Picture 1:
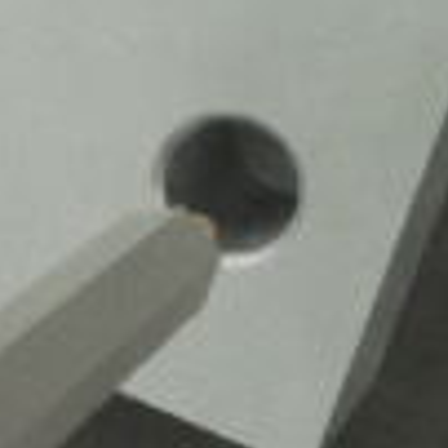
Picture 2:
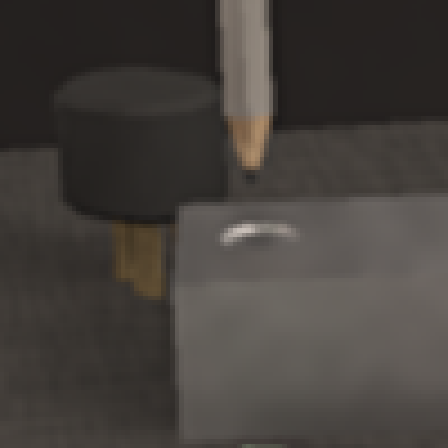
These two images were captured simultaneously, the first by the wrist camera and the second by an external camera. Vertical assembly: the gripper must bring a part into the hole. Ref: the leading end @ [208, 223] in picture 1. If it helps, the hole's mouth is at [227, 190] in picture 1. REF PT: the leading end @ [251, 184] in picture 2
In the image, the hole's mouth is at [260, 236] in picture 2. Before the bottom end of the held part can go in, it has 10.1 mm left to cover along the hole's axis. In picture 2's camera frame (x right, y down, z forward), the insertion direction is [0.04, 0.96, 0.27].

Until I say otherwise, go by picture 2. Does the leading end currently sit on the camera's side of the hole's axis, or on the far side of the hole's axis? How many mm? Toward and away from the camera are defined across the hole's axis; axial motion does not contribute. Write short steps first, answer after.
Picture 2: leading end at [251, 184], hole at [260, 236]
Picture 1: leading end at [208, 223], hole at [227, 190]
Let g be the gap along the axis, d the offset away from picture 2's camera, and s the offset to the right in picture 2
s ≈ -1.1 mm
In picture 2 it looks 9.7 mm out along the axis: 0.95 g + 0.3 d = 9.7
In picture 1 it looks 3.1 mm out along the axis: 0.33 g + 0.82 d + 0.48 s = 3.1
Solving: g = 10.1 mm, d = 0.4 mm
=> far side, 0.4 mm
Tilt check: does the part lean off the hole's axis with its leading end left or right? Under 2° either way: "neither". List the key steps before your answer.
Leading end at [251, 184]
30 mm back along its center line: [244, 26]
If it were straight, that would be at [244, 26]
The difference has a component of 0.2 px left
At about 5.5 px/mm, that's 0.2 / 5.5 = 0.0 mm
Its rear end leans asin(0.0 / 30) = 0° that way
=> neither
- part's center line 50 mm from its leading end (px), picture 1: [18, 382]
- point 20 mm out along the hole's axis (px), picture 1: [166, 240]
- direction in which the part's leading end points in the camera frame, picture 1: [0.42, -0.18, 0.89]
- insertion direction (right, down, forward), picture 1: [0.42, -0.19, 0.89]
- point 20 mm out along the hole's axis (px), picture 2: [255, 132]
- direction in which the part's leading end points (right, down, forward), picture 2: [0.04, 0.96, 0.28]
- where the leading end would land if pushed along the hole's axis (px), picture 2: [254, 236]
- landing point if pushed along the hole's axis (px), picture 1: [237, 199]
